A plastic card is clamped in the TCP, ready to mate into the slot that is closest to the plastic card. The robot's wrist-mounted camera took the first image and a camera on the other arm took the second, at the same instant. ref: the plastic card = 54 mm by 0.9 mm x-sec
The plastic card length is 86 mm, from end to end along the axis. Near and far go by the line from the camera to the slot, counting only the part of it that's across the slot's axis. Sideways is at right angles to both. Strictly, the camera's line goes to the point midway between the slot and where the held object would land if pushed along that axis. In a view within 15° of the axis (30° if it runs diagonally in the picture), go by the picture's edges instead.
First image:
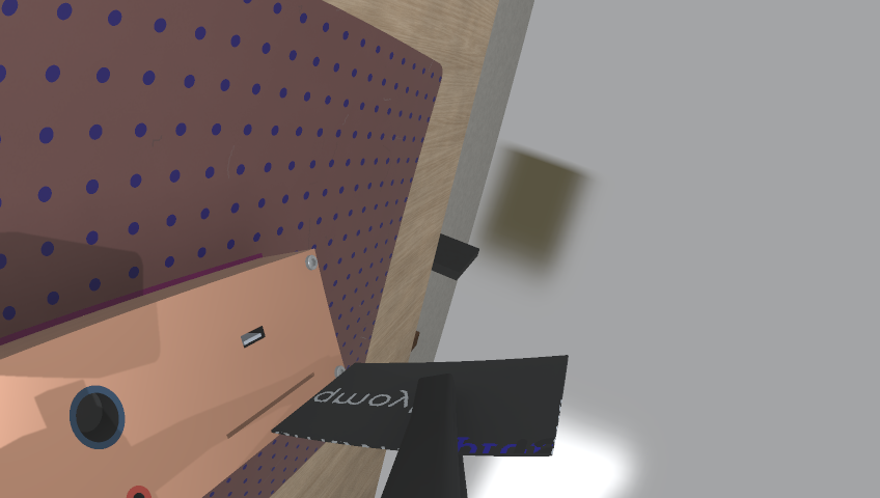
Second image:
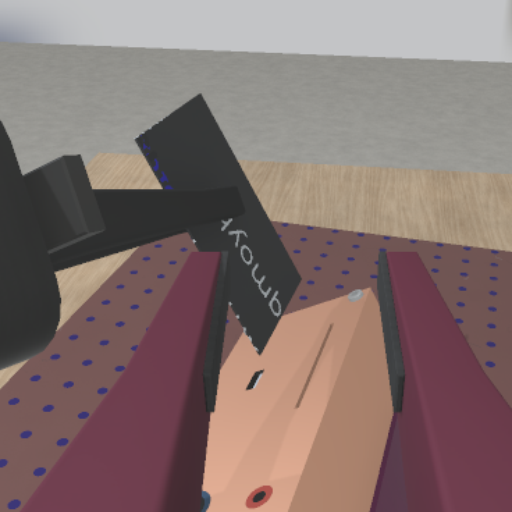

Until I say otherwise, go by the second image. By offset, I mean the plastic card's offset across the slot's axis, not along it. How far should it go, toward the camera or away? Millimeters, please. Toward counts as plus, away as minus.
+4 mm
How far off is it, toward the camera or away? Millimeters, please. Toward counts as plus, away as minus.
-4 mm
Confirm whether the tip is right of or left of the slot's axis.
Left
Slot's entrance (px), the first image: (274, 402)
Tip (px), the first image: (317, 393)
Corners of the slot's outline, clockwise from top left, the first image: (227, 434), (312, 372), (313, 376), (229, 438)
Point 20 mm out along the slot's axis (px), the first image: (313, 406)
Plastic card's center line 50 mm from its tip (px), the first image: (444, 399)
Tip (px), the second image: (282, 314)
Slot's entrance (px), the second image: (316, 362)
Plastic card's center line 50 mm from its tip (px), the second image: (219, 201)
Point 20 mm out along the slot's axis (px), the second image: (292, 319)
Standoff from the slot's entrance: 22 mm
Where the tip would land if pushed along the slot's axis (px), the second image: (308, 360)
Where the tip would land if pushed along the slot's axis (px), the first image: (275, 390)
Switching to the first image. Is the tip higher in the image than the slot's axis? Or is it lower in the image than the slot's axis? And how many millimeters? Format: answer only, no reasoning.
Higher, 5 mm
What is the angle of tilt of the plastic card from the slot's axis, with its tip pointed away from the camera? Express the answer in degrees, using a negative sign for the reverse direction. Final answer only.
0
